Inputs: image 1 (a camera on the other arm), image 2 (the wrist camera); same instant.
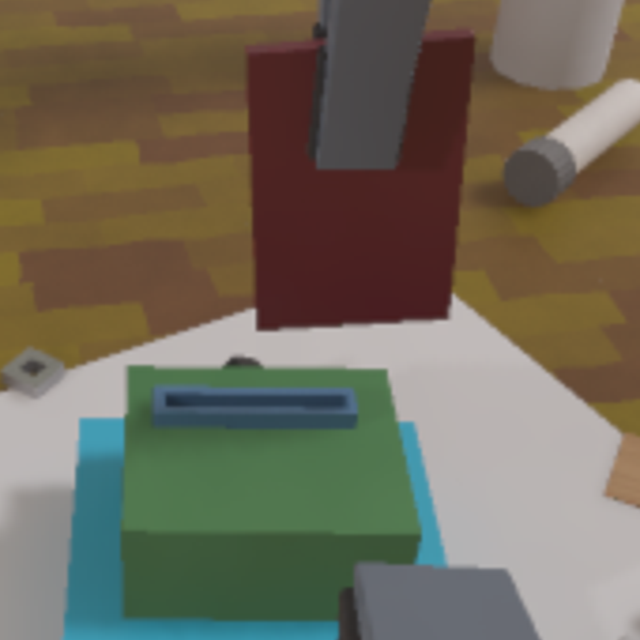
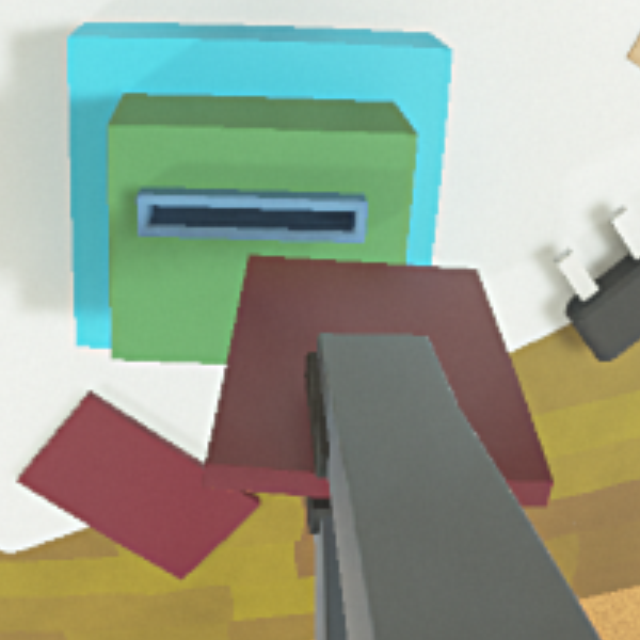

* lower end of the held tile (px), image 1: [351, 321]
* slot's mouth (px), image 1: [254, 399]
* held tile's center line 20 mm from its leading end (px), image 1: [353, 253]
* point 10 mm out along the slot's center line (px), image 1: [257, 369]
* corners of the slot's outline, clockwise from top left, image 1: [163, 392], [344, 394], [347, 406], [163, 404]
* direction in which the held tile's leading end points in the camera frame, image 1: [0.08, 0.76, 0.64]
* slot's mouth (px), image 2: [252, 219]
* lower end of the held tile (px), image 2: [362, 271]
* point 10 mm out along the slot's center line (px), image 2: [253, 235]
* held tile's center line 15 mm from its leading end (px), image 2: [365, 302]
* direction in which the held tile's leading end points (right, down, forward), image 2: [0.16, -0.33, 0.93]
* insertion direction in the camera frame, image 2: [0.07, -0.33, 0.94]
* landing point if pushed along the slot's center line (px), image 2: [348, 225]
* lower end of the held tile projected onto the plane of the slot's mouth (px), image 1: [340, 401]

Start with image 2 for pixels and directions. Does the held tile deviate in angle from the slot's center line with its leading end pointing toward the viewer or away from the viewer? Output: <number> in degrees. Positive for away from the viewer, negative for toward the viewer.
1.4

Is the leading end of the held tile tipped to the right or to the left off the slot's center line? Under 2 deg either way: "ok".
right

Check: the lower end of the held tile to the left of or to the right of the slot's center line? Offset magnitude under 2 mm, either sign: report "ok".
right

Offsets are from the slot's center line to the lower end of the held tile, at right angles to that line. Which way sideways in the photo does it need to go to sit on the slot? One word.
left

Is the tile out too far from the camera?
Yes

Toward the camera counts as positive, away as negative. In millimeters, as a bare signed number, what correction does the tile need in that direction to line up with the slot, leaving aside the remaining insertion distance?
5.8
